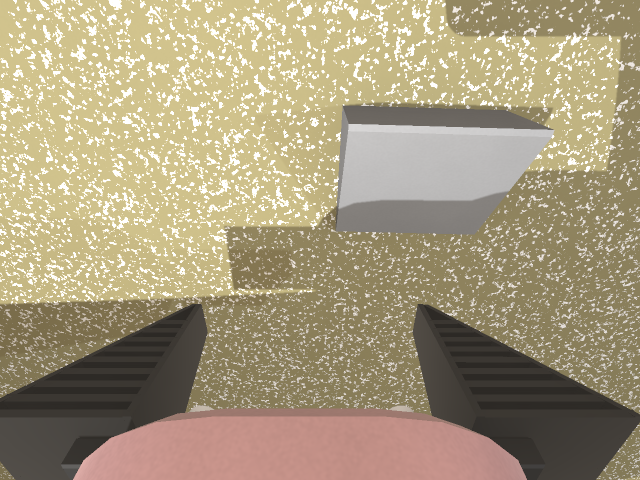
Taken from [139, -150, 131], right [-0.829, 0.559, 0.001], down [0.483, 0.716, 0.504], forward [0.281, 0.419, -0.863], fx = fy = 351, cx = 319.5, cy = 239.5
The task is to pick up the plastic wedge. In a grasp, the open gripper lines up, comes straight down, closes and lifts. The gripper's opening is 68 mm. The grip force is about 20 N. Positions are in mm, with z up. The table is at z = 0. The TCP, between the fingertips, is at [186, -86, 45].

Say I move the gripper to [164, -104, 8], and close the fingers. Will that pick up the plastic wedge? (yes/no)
no

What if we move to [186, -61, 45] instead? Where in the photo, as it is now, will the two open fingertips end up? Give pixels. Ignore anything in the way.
[254, 362] and [446, 362]

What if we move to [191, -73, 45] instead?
[221, 348] and [419, 348]

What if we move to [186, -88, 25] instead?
[217, 277] and [400, 277]

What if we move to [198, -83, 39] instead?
[193, 325] and [386, 326]

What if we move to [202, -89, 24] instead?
[186, 292] and [363, 292]

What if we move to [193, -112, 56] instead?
[111, 294] and [360, 295]

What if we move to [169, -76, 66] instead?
[258, 370] and [509, 370]

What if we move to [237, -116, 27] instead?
[63, 291] and [245, 291]
